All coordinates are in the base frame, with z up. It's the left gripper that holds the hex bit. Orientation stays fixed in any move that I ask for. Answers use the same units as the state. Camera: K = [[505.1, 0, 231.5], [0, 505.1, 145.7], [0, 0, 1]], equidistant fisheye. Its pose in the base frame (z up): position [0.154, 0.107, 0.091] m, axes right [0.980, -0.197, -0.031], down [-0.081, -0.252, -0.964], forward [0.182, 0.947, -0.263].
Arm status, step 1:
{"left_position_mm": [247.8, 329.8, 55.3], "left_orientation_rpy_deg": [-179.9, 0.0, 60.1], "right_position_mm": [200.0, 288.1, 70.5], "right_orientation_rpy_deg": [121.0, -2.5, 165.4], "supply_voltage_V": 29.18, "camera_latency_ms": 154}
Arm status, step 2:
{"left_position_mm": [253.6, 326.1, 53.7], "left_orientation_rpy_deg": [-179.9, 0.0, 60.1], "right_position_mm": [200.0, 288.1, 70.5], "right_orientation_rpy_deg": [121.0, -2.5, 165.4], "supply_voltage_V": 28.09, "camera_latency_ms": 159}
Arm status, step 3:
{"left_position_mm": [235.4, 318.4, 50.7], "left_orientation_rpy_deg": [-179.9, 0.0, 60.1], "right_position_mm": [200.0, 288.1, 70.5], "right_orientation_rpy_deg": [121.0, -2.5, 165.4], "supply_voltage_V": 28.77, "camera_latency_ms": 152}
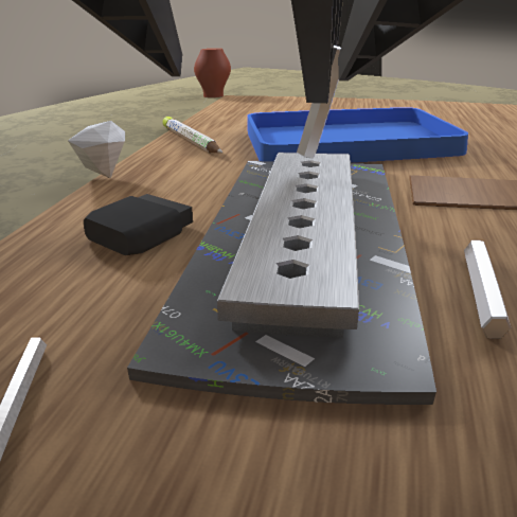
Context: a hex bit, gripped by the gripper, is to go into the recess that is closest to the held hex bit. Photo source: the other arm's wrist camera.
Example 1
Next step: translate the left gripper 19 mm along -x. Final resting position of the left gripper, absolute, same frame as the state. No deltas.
[216.4, 318.4, 50.7]
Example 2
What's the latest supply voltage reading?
28.77 V
